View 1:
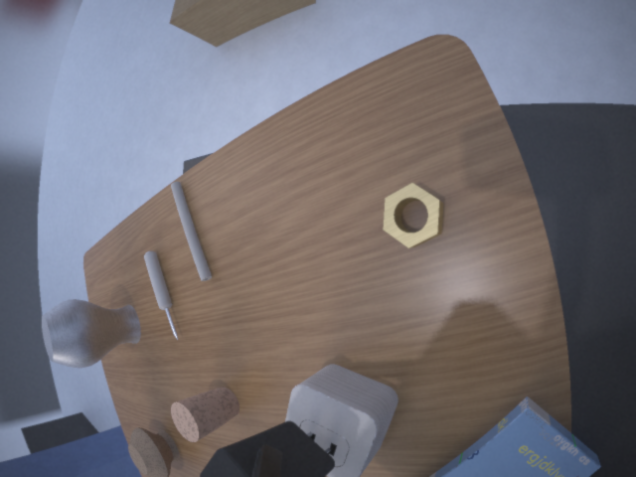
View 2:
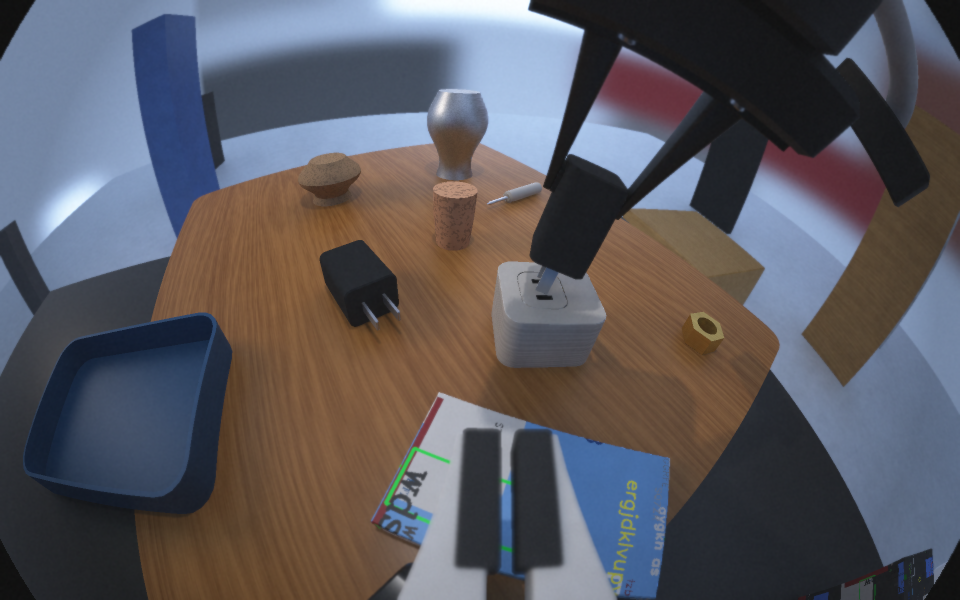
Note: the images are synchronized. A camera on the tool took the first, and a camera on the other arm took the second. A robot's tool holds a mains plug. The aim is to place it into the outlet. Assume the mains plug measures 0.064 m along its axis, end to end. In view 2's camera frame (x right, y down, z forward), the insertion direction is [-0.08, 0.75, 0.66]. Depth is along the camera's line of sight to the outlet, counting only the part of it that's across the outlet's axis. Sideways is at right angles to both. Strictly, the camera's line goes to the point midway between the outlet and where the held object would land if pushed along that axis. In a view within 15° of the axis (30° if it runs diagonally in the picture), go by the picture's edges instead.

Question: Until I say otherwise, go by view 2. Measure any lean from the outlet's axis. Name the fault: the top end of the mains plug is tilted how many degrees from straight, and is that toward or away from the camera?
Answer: 5.7 degrees away from the camera
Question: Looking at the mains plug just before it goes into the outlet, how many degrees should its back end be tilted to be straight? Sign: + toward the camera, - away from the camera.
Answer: +5.7°
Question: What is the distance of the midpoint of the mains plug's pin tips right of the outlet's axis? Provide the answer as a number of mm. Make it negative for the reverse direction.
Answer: -0.7
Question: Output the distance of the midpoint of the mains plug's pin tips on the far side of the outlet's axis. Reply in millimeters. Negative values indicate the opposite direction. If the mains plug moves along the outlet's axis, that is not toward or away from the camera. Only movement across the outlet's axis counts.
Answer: 1.5
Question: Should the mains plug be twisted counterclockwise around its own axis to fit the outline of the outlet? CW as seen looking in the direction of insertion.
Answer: Yes
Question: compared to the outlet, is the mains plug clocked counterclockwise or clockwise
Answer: clockwise
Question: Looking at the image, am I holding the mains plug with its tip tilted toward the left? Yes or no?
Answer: Yes
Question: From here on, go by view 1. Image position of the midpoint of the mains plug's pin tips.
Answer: (317, 444)
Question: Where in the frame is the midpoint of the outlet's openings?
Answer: (321, 444)
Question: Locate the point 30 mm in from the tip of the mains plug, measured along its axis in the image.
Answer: (285, 465)
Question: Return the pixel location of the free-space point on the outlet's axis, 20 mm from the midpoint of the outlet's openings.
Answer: (300, 464)
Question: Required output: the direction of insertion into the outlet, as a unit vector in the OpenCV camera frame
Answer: [0.51, 0.00, 0.86]
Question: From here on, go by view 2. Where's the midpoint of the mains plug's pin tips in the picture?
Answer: (541, 285)
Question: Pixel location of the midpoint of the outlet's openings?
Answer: (542, 289)
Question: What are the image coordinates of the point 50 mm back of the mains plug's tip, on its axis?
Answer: (584, 198)
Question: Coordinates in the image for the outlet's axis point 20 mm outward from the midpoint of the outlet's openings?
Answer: (550, 256)
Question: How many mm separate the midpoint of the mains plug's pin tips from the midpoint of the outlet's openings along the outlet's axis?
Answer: 1.3 mm
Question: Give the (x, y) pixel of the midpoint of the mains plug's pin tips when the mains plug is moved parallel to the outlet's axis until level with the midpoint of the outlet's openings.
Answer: (541, 287)
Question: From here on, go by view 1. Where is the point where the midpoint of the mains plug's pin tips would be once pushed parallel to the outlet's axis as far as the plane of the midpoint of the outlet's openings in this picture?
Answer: (319, 443)
